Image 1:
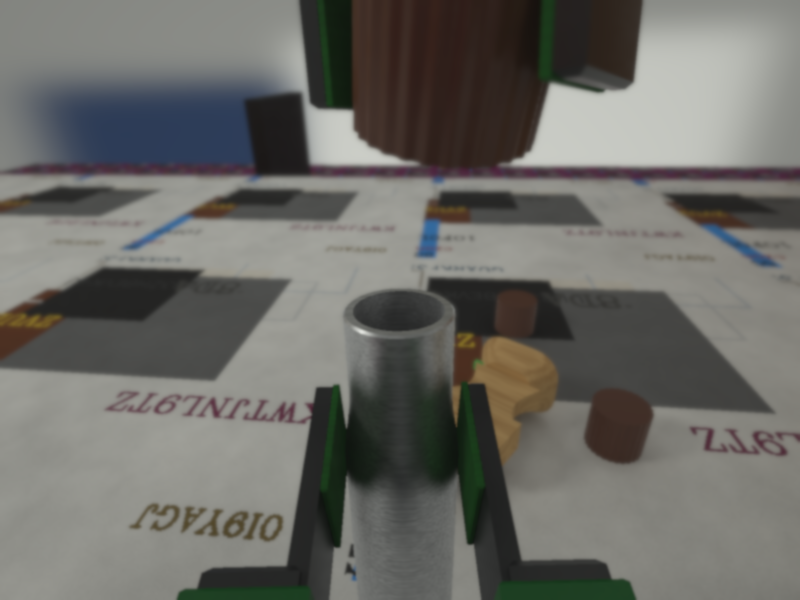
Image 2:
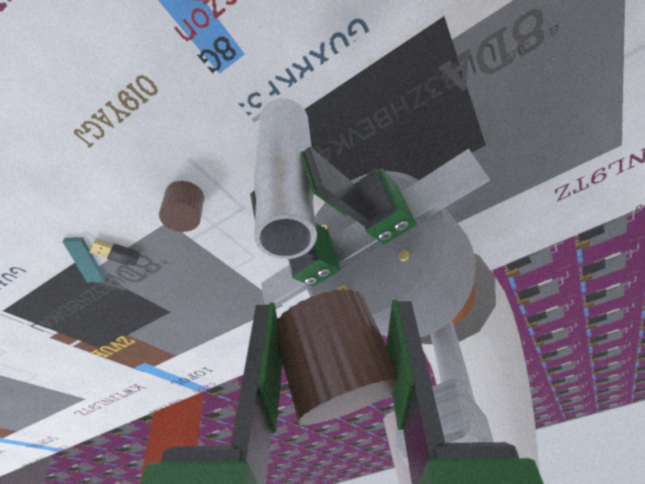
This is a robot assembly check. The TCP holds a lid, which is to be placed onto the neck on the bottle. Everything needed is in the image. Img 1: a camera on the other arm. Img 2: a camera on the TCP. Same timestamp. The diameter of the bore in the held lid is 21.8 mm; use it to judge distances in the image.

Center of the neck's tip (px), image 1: x=398, y=309
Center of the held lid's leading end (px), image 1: x=443, y=129
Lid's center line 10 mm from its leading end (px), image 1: x=453, y=50
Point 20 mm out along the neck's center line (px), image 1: x=396, y=198
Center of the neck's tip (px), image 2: x=285, y=238
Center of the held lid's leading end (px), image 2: x=320, y=315
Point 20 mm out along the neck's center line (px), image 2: x=286, y=286
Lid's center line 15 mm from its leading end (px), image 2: x=339, y=370
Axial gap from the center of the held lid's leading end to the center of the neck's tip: 30.8 mm
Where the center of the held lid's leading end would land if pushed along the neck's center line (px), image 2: x=312, y=236
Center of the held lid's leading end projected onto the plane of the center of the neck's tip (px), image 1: x=439, y=322
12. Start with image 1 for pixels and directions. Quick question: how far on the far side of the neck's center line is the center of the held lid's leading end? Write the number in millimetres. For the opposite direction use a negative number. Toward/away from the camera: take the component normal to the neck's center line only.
-5.2
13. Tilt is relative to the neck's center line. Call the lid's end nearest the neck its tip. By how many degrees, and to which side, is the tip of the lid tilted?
5° to the left
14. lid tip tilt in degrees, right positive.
-5
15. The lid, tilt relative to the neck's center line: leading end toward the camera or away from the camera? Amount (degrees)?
17 degrees away
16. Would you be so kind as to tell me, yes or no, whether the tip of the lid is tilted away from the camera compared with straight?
Yes
